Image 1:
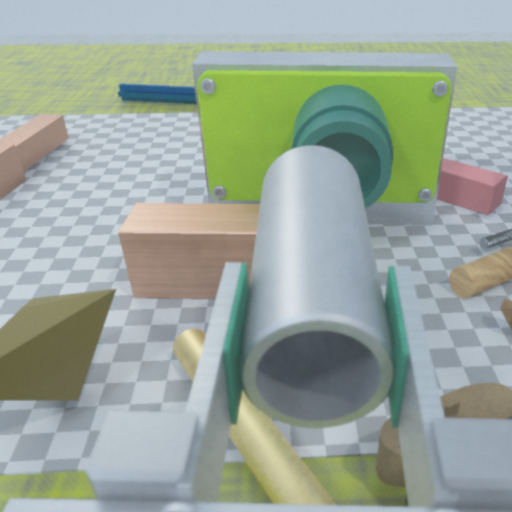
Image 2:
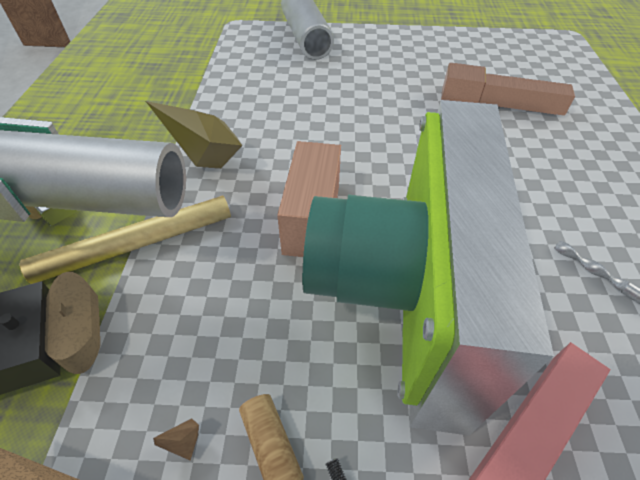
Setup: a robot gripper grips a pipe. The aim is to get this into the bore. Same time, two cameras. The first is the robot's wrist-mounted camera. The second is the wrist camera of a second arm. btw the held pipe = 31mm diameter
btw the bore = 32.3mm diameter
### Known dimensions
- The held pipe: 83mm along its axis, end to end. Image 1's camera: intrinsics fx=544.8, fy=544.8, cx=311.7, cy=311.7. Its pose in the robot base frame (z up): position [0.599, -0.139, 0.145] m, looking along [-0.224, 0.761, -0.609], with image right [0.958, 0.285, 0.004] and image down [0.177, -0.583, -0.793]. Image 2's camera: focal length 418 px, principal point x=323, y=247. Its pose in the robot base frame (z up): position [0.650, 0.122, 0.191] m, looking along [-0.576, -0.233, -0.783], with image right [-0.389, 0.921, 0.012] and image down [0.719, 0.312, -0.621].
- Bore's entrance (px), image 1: x=342, y=170
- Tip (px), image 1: x=311, y=193
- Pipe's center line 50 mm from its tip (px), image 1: x=314, y=283
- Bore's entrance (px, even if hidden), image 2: x=310, y=244
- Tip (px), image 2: x=172, y=180
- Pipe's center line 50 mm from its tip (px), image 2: x=56, y=172
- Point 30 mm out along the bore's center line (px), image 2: x=240, y=237
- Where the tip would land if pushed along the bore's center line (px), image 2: x=313, y=195
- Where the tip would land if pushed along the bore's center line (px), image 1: x=314, y=128
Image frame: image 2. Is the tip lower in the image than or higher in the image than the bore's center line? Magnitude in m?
Higher, 0.0207 m
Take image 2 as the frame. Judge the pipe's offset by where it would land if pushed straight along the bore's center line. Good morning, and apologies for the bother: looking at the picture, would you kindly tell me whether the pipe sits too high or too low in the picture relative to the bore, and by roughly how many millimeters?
Too high, by 20.7 mm
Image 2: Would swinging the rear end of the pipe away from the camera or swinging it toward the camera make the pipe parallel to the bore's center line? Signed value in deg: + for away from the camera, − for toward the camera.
1
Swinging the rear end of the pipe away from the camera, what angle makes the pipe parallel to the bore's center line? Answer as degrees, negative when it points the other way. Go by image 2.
1
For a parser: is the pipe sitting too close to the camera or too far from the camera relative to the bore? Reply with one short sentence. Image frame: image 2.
It is too close to the camera.
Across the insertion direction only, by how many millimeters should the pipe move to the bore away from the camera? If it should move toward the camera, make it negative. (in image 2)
+5.0 mm
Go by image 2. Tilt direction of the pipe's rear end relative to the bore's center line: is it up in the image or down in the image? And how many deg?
Down, 1 degree
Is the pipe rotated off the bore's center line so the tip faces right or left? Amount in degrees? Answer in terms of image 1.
Left, 2 degrees
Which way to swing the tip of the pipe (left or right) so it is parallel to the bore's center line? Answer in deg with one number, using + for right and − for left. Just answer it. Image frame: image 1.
2
